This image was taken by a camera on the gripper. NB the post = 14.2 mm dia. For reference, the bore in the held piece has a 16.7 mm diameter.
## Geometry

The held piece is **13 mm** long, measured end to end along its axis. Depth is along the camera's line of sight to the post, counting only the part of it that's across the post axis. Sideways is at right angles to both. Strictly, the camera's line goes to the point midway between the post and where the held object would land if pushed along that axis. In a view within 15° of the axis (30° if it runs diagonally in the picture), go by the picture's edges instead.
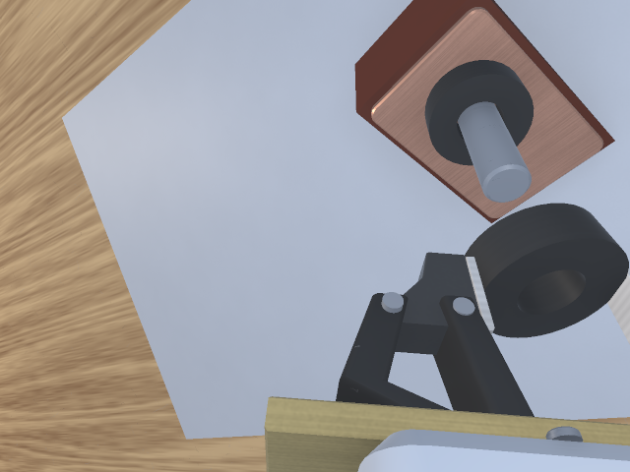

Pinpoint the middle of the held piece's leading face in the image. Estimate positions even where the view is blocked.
[527, 256]
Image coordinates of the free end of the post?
[507, 185]
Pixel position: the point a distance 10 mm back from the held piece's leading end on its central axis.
[545, 284]
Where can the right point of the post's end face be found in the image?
[528, 177]
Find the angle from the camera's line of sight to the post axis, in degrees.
39.9
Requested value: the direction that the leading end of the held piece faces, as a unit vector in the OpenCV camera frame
[-0.11, -0.67, 0.74]
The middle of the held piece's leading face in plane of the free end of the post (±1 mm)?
no
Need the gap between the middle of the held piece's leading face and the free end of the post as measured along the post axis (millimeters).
26
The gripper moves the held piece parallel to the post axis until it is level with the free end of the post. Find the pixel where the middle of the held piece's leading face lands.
[503, 197]
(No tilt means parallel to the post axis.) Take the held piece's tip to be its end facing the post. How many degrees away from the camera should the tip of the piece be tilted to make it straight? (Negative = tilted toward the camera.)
5.1°
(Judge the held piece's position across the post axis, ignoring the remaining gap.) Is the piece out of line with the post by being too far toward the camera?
No
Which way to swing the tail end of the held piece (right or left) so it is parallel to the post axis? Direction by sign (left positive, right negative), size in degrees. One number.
8.1
